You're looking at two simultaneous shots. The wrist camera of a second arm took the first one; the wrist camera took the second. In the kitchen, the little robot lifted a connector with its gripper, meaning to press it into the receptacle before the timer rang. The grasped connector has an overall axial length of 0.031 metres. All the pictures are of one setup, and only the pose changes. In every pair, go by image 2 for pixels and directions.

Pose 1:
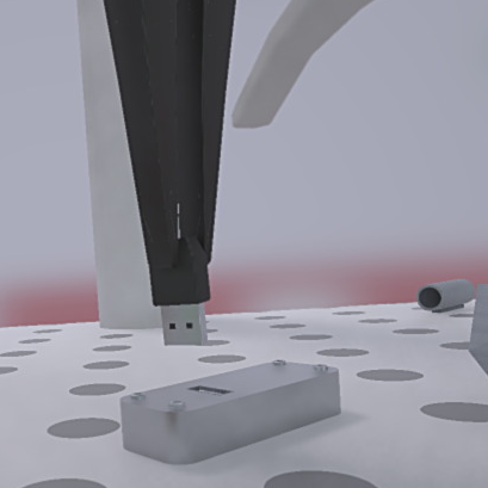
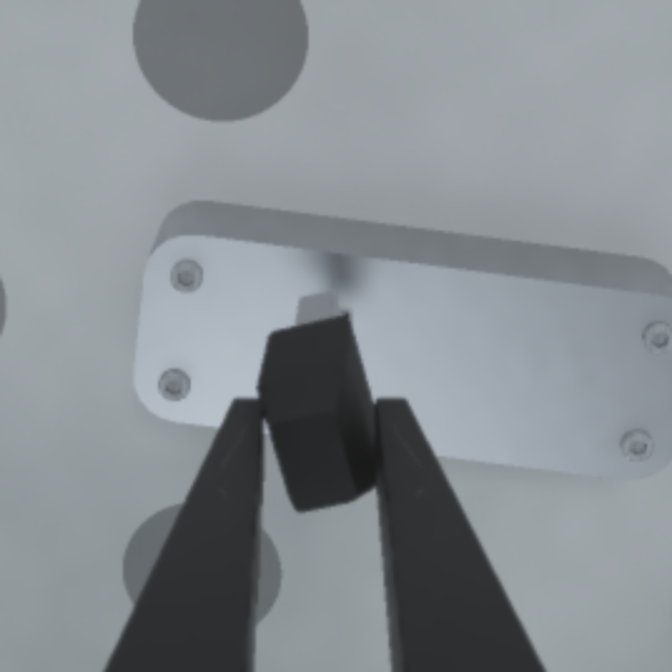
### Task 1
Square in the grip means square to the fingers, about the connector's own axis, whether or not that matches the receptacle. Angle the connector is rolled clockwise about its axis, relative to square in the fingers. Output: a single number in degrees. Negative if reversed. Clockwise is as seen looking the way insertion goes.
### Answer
-15
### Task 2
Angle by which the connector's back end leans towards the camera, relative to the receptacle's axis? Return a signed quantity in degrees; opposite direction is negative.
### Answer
+1
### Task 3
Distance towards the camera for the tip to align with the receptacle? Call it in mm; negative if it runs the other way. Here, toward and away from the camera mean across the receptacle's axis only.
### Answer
-8
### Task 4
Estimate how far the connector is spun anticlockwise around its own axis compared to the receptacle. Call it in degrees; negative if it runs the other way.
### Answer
+22
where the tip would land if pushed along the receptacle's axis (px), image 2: [331, 297]

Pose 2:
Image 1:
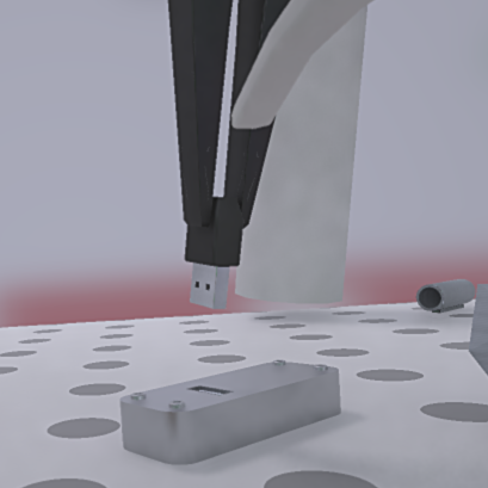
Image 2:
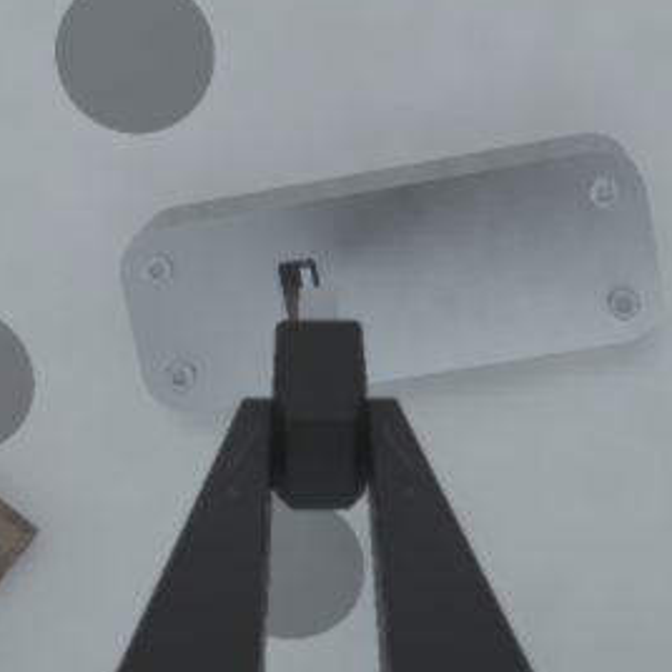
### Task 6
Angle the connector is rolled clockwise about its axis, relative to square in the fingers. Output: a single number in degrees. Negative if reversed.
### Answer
0
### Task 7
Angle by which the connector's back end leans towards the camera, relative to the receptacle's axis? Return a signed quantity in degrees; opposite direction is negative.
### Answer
-6
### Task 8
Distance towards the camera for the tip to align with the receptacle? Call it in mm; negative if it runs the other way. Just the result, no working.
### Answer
-5
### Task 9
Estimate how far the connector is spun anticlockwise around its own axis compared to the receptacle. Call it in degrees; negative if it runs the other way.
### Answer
-12
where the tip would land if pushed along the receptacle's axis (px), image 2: [332, 278]

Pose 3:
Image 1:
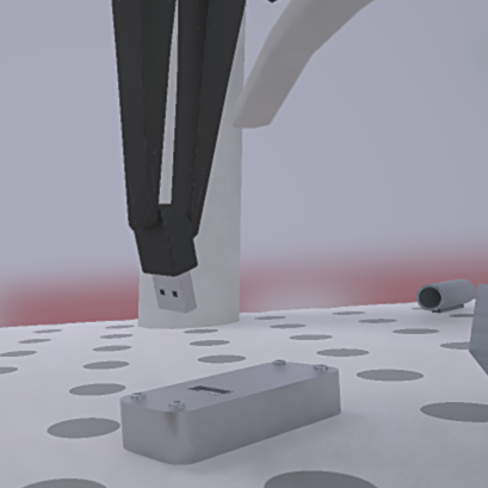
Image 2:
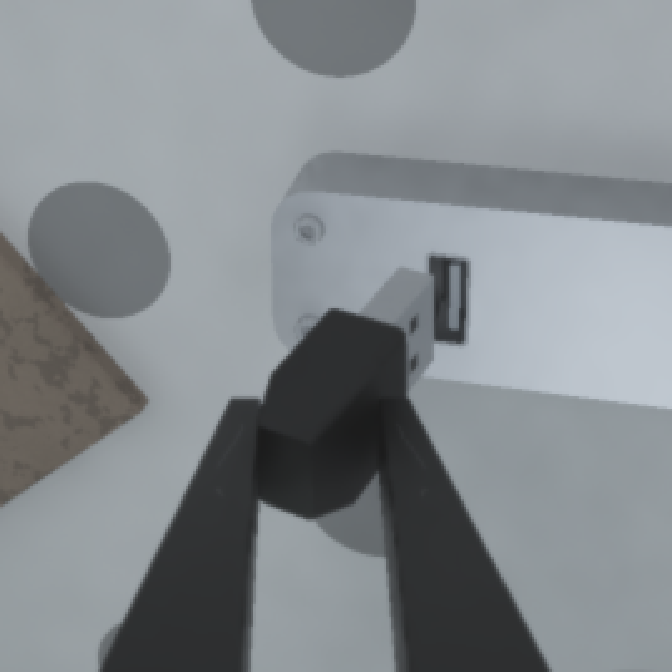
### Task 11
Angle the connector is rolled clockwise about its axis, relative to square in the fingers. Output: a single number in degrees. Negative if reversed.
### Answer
-3
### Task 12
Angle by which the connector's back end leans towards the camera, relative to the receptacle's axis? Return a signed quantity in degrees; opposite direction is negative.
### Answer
-10
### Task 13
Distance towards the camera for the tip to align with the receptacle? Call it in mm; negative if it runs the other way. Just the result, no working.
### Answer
-10
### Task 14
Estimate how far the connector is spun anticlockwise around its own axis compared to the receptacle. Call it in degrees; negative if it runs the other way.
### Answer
-1
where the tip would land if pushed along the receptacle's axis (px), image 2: [450, 227]

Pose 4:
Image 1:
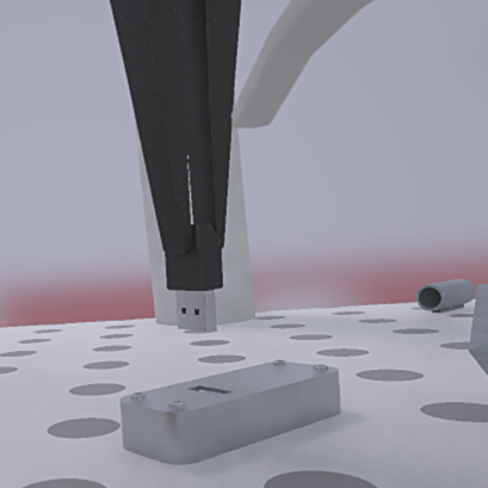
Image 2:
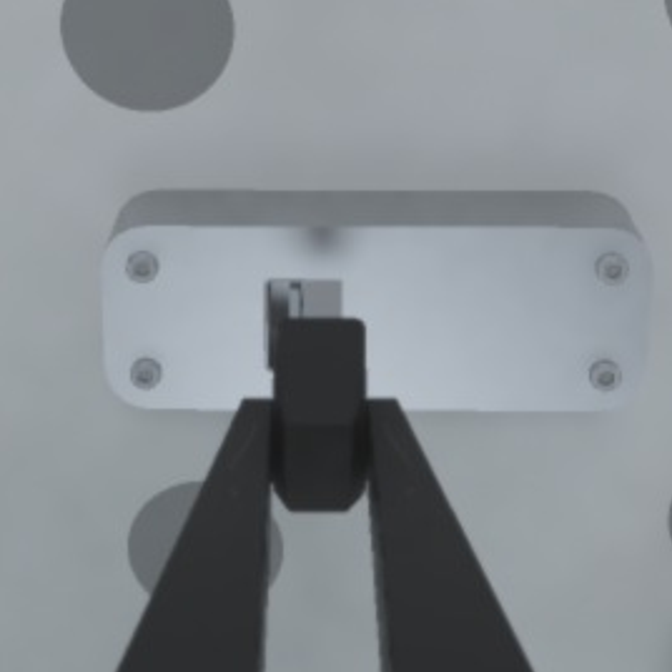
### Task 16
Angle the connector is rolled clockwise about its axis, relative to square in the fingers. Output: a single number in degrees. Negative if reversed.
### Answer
0
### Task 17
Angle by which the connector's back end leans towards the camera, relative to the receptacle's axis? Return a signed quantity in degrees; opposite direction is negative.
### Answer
-2
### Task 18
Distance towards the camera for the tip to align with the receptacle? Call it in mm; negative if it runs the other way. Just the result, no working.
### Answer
-8
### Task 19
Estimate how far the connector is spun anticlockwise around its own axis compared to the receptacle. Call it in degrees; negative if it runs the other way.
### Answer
0
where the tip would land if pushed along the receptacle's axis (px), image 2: [323, 269]

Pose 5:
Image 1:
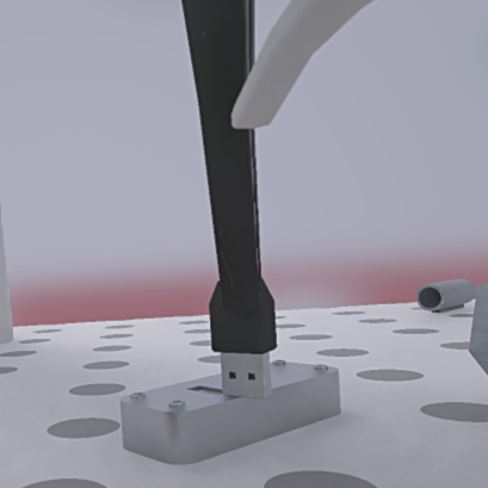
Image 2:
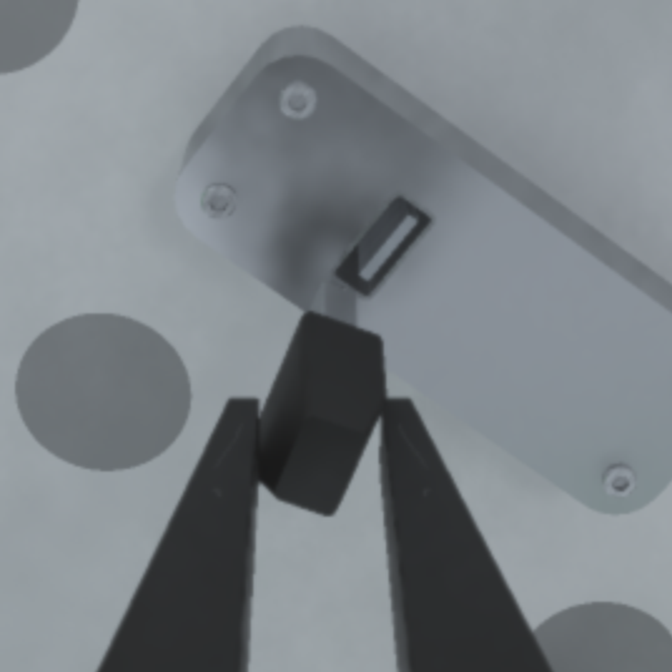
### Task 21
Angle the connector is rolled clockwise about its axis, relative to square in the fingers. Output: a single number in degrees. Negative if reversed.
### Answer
+21
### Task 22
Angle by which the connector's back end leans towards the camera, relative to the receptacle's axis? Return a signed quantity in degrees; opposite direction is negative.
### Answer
0
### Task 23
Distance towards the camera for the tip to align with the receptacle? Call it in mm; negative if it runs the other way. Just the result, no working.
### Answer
+10
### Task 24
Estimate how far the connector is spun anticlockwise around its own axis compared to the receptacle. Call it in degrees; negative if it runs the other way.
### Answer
+16
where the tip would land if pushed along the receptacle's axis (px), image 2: [321, 328]

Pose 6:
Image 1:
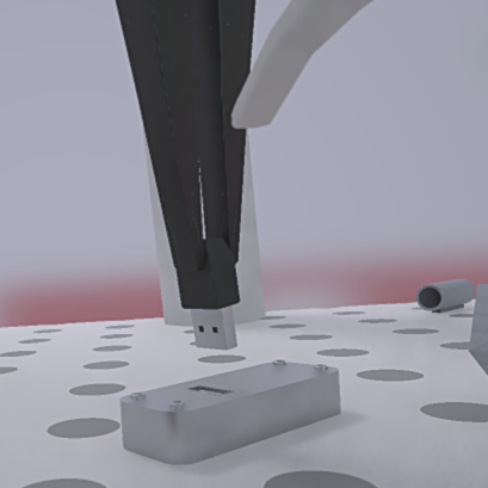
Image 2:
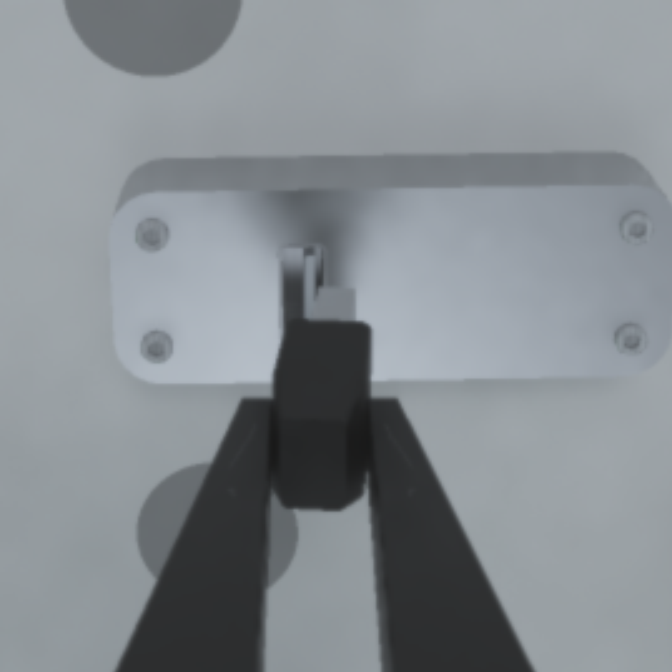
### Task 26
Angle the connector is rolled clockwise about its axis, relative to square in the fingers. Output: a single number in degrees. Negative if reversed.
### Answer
0
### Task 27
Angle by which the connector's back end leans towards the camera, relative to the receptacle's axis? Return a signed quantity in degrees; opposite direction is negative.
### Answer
+1
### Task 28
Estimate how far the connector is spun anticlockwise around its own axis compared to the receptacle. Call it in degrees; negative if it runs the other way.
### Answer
-1
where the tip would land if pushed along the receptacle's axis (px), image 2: [333, 293]
